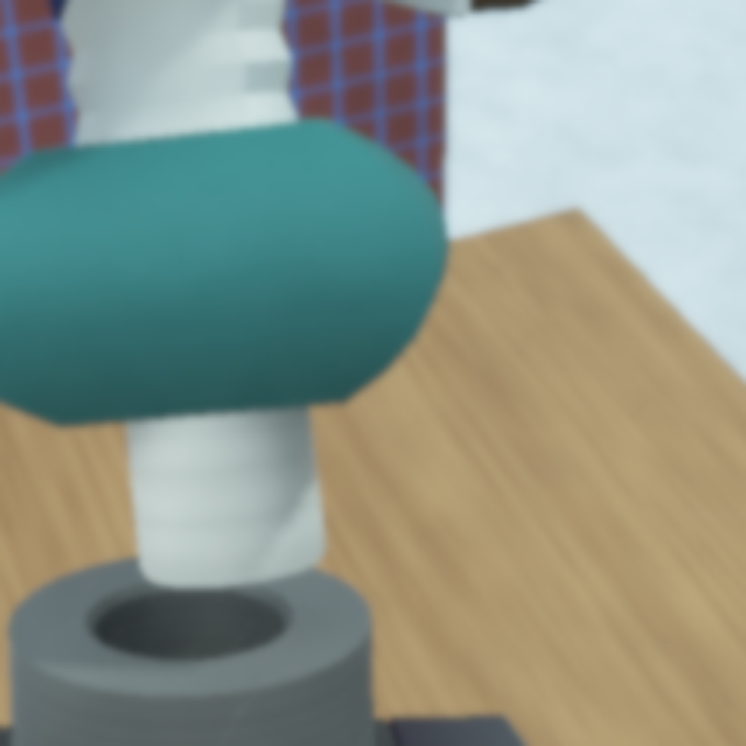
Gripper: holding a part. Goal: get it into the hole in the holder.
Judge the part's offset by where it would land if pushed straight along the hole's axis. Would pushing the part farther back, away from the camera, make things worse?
No
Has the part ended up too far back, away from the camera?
No
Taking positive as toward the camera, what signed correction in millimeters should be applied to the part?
-3 mm
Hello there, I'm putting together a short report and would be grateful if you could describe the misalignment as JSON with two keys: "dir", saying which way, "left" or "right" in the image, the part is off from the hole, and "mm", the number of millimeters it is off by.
{"dir": "right", "mm": 3}
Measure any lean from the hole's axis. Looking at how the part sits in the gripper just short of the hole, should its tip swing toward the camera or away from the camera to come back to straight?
Its tip should swing 9° away from the camera.
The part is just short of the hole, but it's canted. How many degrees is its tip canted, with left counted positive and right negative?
-4°
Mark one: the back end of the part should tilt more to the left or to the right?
right
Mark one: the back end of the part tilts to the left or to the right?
left
